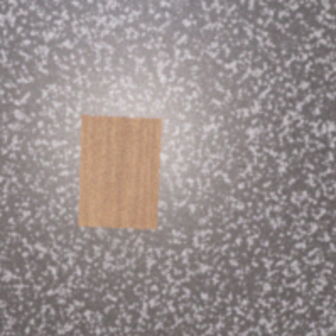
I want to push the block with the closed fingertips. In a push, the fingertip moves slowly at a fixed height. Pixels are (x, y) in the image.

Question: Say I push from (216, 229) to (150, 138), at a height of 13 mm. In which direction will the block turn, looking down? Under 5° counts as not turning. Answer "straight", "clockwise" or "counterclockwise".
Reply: counterclockwise
